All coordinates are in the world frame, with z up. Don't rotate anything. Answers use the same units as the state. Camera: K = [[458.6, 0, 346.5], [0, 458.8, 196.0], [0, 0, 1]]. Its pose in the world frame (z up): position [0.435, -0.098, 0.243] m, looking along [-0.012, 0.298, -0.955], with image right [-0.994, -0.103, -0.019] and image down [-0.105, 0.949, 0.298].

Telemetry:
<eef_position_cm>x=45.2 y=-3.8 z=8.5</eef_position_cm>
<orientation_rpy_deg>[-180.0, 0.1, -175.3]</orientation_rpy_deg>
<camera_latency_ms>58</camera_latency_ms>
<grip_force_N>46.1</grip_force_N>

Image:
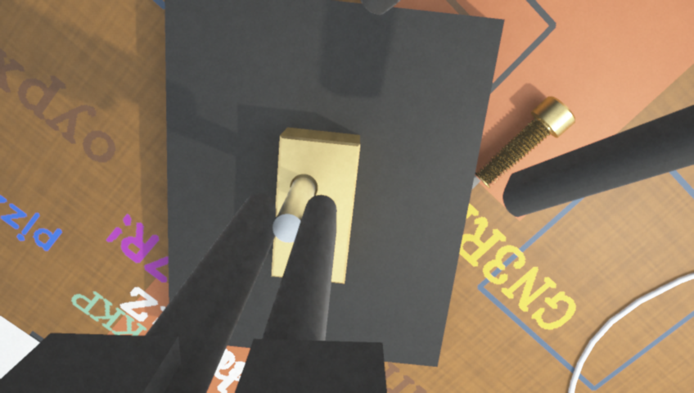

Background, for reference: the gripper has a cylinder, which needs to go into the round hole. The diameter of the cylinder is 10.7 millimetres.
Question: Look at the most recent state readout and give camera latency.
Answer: 58 ms
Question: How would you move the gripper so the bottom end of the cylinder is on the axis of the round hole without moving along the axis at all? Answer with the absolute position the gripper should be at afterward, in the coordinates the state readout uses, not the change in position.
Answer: x=45.2 y=-3.8 z=8.5
